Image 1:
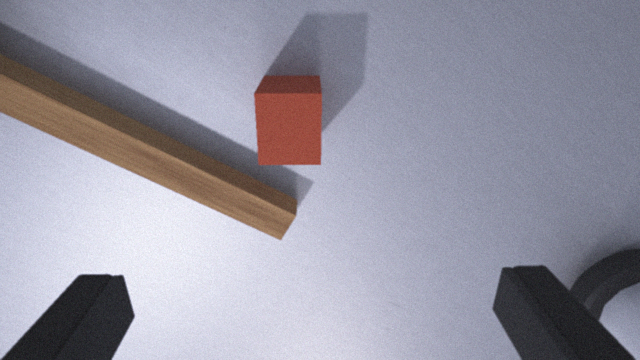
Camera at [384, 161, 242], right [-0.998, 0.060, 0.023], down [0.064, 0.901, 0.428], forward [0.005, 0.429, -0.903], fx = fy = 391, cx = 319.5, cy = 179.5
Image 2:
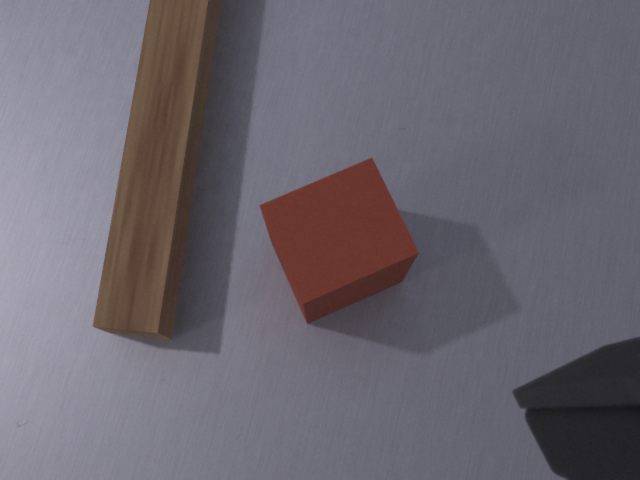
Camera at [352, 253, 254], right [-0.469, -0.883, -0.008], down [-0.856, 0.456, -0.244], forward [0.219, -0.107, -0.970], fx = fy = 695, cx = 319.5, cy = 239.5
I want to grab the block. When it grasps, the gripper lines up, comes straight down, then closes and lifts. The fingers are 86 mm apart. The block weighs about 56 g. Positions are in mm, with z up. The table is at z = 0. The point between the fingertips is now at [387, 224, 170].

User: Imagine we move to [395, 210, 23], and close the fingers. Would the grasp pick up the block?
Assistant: Yes.
